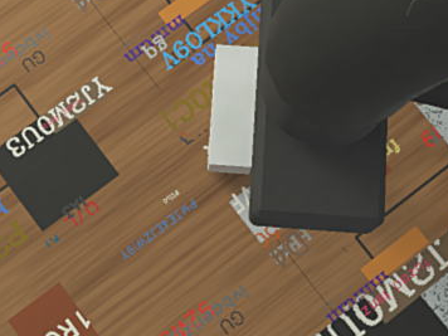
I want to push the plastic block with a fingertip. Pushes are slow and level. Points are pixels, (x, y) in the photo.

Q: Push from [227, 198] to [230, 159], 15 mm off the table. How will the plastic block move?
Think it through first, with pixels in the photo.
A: In the photo, it goes mostly up.
The center of mass is at [232, 109].
The push's line passes through the center of mass.
Pushing up, through the center of mass, slides it with almost no turn.
Answer: It slides along with almost no turn.
